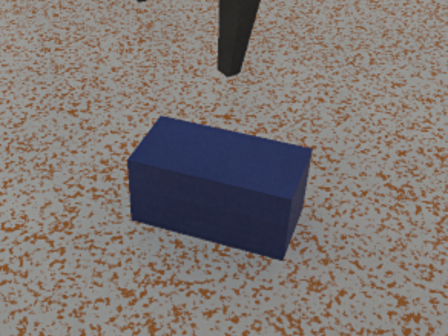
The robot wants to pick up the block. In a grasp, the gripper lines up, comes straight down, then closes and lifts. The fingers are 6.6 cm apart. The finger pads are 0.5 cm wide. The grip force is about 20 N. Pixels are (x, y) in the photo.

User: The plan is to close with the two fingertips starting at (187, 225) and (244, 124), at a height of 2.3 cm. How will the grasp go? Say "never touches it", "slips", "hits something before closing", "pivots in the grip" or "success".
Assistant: success
